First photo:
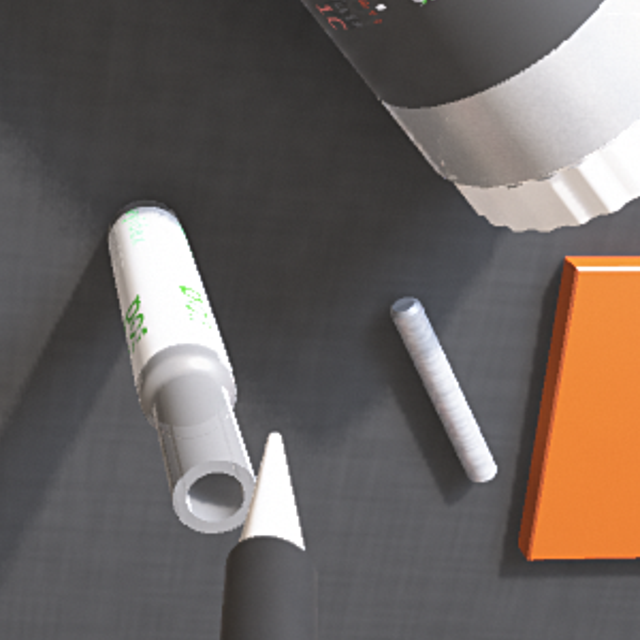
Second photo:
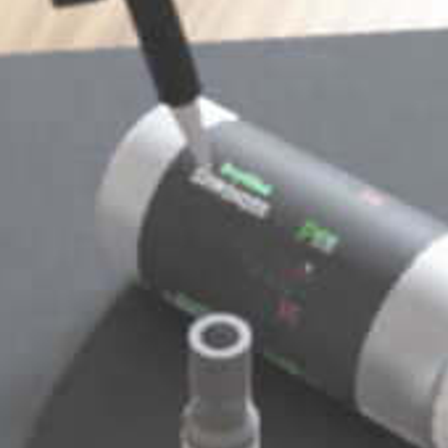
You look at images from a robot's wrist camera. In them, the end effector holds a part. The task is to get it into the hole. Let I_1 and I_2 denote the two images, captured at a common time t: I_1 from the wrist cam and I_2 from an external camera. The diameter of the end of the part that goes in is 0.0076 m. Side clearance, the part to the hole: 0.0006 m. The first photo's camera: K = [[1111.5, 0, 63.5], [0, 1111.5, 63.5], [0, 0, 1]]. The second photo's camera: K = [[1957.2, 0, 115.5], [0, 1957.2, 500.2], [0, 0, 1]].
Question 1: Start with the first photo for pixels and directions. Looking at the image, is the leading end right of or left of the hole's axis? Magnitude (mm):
Right, 10 mm
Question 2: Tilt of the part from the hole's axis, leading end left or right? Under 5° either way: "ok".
Right
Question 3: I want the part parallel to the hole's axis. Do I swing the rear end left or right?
Right
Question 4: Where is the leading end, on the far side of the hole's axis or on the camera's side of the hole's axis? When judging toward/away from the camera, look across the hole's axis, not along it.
Camera's side
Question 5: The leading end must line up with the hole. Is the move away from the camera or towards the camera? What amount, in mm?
Away, 25 mm
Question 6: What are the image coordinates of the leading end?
[274, 437]
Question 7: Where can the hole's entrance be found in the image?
[215, 497]
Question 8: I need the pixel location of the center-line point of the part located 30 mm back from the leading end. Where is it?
[269, 618]
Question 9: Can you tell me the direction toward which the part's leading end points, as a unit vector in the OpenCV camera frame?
[0.19, -0.29, 0.94]
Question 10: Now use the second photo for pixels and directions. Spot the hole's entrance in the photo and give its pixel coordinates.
[220, 335]
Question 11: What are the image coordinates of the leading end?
[208, 173]
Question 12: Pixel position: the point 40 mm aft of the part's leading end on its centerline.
[159, 30]
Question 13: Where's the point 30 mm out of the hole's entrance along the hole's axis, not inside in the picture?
[219, 231]
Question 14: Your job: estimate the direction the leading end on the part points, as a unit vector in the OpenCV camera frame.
[0.28, 0.59, 0.75]
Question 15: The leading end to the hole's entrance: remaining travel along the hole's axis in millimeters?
23 mm
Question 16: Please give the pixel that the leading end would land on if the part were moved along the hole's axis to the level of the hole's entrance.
[208, 252]
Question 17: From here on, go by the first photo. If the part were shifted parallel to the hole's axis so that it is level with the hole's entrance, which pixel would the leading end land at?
[238, 341]
